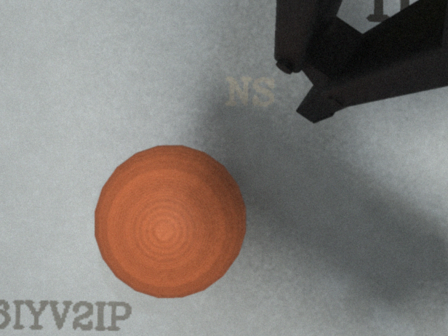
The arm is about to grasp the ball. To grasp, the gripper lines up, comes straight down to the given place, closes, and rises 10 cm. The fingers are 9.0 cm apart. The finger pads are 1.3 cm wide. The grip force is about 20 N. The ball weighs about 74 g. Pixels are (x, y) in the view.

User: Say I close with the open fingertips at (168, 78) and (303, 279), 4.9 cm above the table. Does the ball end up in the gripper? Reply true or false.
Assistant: false
